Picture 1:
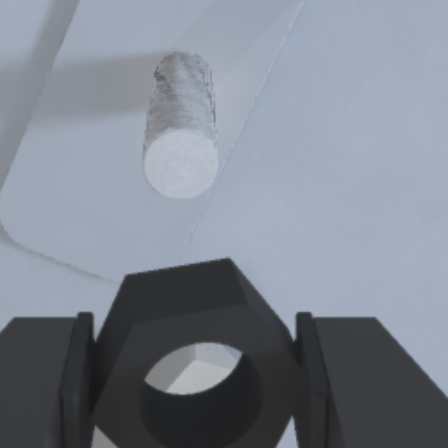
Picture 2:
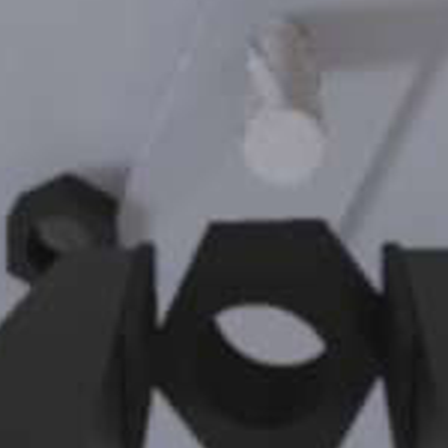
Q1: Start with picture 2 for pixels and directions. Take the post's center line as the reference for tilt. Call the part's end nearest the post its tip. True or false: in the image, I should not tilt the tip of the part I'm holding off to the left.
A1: False
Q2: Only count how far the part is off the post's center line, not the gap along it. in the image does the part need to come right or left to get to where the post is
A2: right
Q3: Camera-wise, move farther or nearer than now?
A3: Farther
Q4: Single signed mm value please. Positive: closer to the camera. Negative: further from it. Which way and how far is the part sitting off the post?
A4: 2.6
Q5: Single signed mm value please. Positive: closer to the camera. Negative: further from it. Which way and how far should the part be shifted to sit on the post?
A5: -2.6
